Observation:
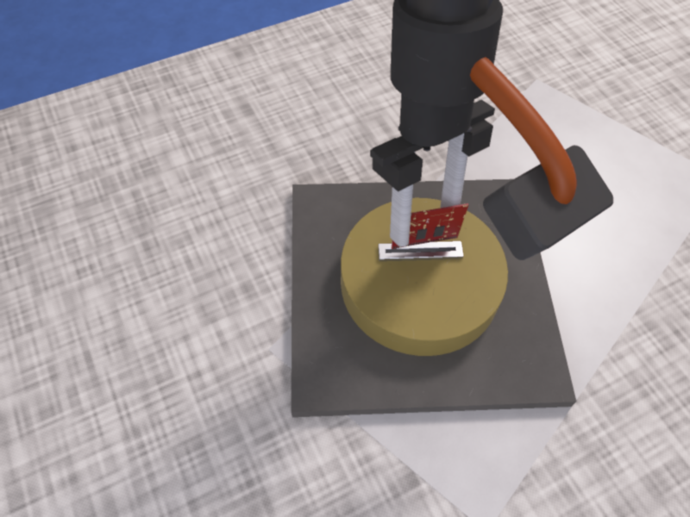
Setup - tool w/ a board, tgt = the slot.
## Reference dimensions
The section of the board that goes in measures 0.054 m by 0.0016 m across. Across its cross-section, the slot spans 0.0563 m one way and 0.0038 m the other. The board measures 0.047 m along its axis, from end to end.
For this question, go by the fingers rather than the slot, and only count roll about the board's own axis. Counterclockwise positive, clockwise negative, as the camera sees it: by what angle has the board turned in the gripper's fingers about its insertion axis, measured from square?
-22°
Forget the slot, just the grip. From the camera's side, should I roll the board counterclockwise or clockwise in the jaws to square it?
counterclockwise
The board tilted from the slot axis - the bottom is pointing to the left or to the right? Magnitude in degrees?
left, 1°
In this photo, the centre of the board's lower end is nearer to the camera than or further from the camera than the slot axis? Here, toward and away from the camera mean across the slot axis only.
further
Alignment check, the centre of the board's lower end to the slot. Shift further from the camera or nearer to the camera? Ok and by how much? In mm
nearer, 3 mm
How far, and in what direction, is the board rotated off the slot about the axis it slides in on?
9 degrees counterclockwise
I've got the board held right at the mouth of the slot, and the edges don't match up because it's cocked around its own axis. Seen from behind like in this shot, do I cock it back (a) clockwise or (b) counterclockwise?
a
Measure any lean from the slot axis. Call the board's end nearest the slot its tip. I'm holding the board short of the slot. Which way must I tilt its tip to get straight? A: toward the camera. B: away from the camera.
A
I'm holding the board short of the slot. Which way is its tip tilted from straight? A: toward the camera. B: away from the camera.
B
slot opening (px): [420, 249]
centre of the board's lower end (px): [424, 242]
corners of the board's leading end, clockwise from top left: [391, 247], [456, 236], [456, 238], [392, 249]
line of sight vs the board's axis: 32°
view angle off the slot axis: 33°
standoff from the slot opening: 6 mm
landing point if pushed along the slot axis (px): [423, 247]
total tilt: 3°
